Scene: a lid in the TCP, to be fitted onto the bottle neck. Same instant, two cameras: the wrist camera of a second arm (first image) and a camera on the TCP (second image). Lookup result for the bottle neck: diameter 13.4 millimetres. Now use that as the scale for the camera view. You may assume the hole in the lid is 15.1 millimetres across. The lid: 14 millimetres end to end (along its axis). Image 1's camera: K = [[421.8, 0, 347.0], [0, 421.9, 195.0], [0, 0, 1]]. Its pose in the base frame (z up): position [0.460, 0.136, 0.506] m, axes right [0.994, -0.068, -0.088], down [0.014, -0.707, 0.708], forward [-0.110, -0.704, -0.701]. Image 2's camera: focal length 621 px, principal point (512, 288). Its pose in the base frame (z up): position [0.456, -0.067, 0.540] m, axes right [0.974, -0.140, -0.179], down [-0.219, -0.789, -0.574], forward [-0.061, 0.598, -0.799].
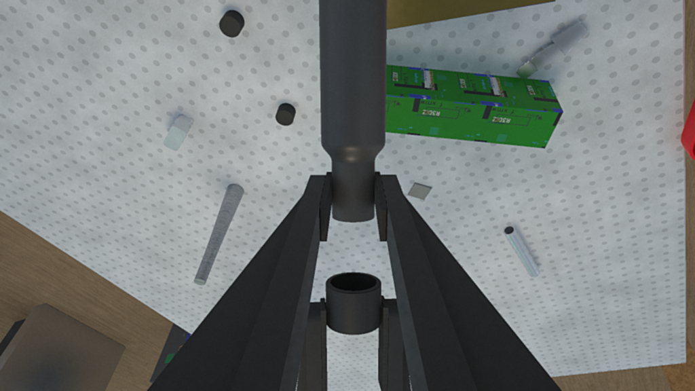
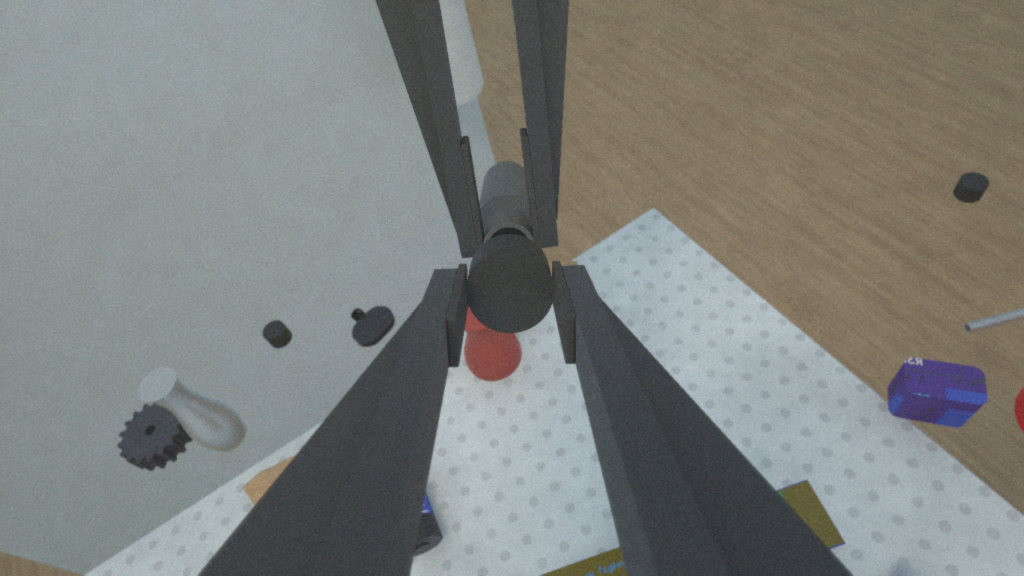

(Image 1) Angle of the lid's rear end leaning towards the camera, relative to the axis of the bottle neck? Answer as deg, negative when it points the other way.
0
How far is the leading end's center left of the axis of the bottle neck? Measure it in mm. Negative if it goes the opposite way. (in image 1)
0
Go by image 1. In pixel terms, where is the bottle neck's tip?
(353, 217)
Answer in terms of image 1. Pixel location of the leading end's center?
(353, 281)
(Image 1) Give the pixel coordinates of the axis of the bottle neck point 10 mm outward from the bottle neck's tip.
(353, 248)
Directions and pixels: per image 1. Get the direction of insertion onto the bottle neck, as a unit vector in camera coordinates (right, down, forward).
[0.00, -0.98, -0.18]
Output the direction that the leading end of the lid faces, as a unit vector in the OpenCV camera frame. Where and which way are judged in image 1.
[0.00, -0.98, -0.18]
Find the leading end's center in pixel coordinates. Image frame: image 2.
(509, 272)
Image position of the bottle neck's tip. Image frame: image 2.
(508, 247)
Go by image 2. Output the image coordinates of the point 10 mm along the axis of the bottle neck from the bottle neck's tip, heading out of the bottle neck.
(509, 258)
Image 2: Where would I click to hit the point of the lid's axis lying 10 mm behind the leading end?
(510, 286)
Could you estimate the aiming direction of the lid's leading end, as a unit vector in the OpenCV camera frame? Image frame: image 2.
[-0.01, -0.32, 0.95]
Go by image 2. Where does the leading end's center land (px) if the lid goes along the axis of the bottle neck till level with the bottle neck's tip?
(508, 247)
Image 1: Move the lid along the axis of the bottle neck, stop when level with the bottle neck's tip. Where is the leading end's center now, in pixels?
(353, 217)
